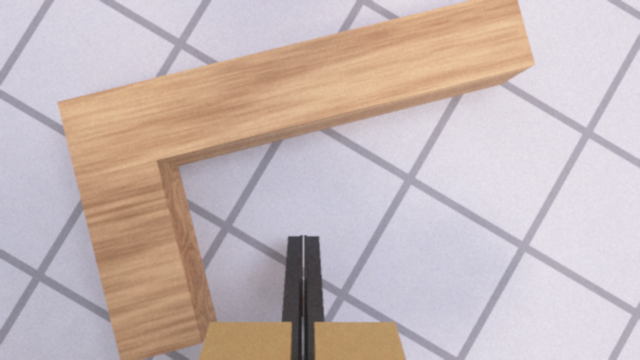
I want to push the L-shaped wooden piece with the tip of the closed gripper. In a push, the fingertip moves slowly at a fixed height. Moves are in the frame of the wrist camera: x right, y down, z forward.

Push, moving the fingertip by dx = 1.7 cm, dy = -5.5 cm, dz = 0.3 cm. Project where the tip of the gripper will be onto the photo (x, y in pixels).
(368, 62)

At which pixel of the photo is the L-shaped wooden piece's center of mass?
(259, 137)

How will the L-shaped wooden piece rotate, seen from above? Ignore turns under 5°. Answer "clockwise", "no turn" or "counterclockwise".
counterclockwise
